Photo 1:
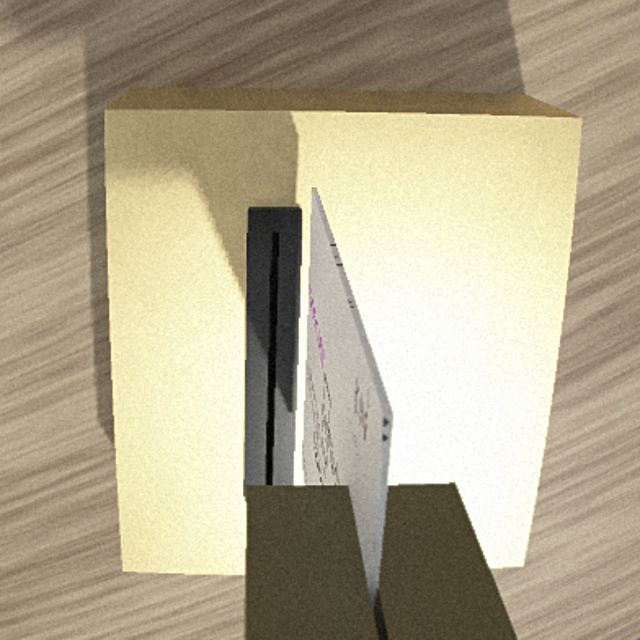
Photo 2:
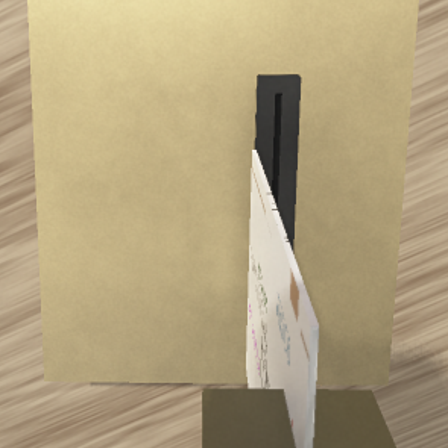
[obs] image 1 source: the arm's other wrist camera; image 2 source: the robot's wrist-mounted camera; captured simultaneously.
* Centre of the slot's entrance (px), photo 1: [271, 366]
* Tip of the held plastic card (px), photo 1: [309, 332]
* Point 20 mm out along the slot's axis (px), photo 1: [275, 412]
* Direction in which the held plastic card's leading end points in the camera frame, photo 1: [0.01, -0.23, 0.97]
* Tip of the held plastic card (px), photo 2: [250, 262]
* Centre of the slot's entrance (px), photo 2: [274, 204]
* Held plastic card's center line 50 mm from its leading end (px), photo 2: [272, 376]
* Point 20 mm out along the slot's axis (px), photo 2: [284, 231]
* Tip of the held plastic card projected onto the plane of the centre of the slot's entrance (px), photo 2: [248, 247]
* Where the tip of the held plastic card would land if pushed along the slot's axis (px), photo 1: [305, 313]
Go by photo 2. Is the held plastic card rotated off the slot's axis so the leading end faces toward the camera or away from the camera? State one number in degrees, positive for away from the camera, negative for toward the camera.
0
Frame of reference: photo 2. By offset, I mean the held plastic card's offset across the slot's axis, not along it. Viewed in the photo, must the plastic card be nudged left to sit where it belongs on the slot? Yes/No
No
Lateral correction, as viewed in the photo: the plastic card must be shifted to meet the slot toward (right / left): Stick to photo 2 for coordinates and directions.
Right
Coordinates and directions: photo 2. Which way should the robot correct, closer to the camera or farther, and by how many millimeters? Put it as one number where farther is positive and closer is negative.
-9 mm
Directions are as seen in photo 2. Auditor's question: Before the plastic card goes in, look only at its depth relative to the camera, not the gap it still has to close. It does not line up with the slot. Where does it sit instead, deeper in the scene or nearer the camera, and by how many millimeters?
Deeper in the scene, 9 mm
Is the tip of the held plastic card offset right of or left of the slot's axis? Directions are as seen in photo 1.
Right
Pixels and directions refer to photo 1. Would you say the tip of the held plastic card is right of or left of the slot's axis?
Right
